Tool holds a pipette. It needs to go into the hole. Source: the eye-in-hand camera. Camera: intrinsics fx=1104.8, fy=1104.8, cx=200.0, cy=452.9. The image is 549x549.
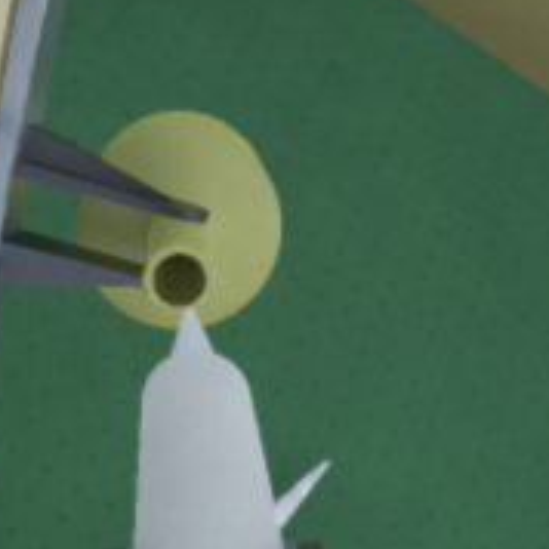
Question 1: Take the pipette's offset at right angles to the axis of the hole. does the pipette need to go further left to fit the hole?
yes
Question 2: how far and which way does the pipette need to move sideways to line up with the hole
1.8 mm left
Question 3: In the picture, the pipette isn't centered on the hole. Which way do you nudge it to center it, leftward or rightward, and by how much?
Leftward, 1.8 mm
